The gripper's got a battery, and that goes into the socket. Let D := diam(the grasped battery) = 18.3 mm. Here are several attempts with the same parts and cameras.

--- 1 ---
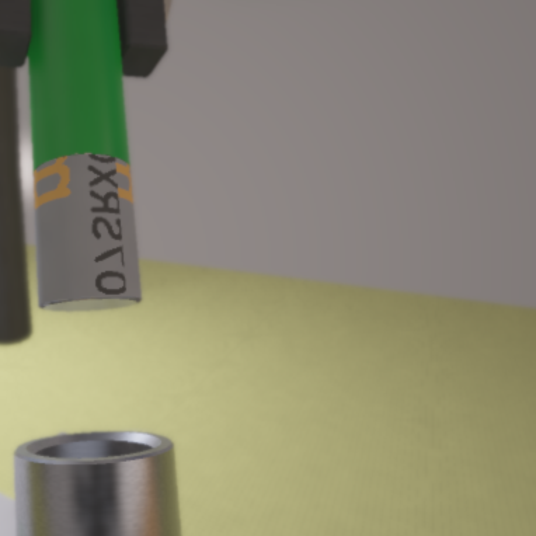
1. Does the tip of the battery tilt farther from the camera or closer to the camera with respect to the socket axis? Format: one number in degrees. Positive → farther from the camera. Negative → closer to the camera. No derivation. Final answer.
-2
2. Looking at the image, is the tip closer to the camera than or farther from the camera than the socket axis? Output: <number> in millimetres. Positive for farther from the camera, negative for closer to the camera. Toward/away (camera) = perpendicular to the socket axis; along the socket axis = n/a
0
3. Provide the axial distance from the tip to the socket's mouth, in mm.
23 mm

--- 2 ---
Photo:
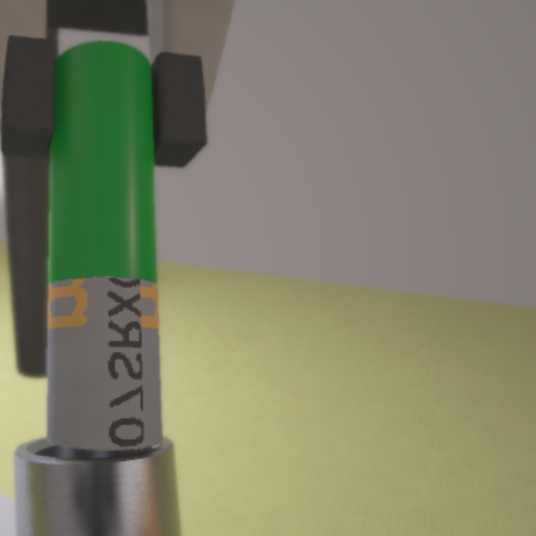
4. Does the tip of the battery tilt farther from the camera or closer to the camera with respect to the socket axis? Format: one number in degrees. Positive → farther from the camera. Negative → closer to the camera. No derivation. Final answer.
-2
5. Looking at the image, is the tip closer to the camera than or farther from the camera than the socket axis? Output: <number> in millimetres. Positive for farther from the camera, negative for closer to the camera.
-5
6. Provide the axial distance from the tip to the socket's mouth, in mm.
1 mm

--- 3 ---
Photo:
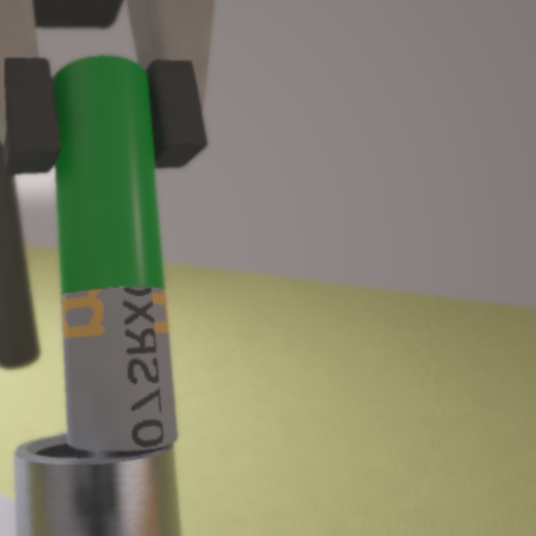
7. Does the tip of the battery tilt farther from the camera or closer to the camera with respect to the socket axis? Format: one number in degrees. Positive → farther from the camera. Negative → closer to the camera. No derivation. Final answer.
0
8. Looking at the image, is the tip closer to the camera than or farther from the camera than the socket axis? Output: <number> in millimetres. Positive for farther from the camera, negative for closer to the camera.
0
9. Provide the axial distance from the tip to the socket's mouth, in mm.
0 mm

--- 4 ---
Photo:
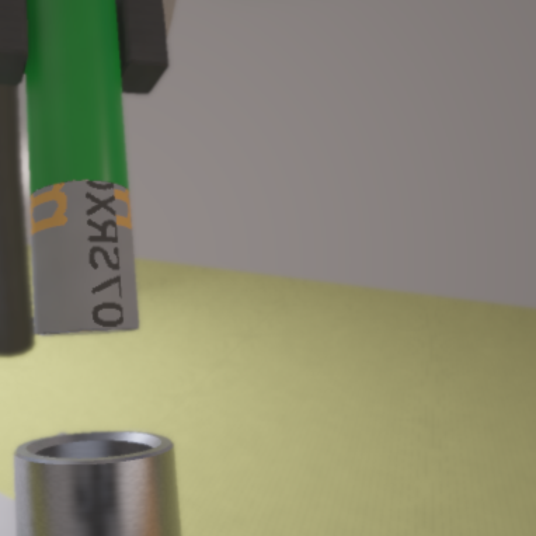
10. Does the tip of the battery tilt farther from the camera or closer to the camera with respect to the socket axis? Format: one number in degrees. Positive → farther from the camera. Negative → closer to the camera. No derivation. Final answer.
0
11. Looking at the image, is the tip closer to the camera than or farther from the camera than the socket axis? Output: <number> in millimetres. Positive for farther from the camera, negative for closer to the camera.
0
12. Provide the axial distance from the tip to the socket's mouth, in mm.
18 mm
